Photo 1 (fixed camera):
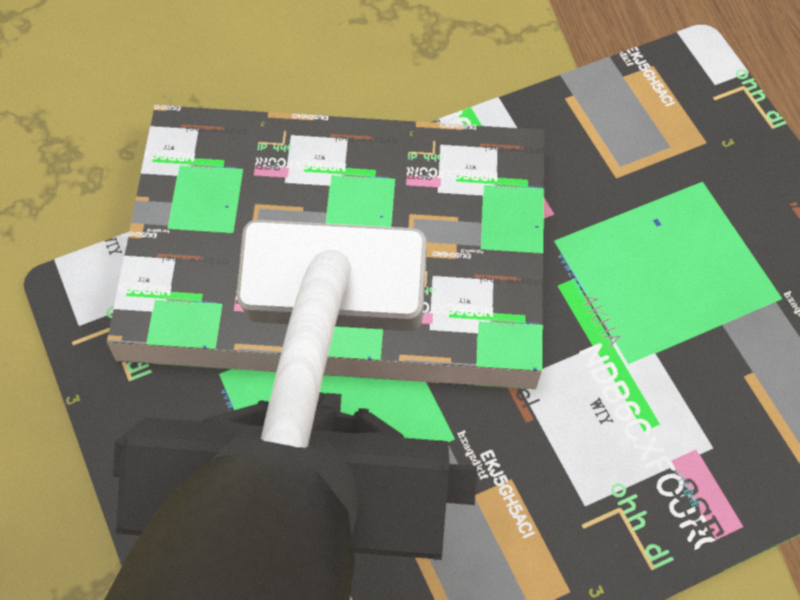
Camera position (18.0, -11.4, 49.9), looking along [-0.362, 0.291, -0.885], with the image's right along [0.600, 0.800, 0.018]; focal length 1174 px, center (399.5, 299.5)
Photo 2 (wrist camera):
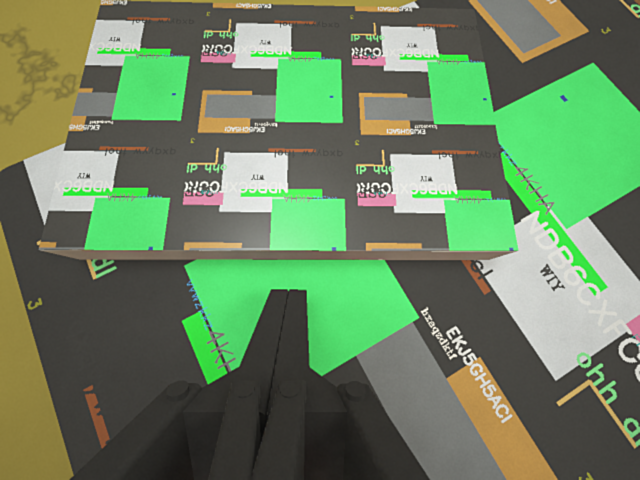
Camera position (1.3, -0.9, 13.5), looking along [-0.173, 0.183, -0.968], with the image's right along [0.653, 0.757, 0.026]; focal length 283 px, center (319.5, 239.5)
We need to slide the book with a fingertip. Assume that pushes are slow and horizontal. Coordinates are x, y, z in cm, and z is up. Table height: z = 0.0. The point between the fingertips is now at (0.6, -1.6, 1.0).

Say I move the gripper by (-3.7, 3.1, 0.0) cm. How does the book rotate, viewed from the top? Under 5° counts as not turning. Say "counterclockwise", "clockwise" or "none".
none

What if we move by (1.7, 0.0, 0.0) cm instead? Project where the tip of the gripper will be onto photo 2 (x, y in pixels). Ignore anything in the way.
(315, 344)
